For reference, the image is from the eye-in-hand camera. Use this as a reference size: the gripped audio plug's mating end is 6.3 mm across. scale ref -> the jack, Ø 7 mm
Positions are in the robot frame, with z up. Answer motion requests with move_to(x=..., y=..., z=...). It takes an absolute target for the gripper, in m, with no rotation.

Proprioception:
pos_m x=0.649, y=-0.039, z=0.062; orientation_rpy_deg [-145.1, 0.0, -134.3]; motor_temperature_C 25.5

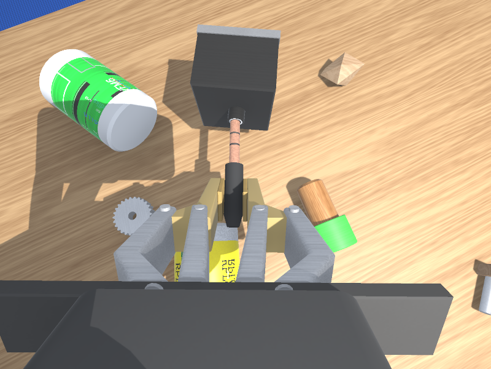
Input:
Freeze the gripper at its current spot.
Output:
move_to(x=0.649, y=-0.039, z=0.062)

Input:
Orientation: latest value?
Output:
[-145.1, 0.0, -134.3]
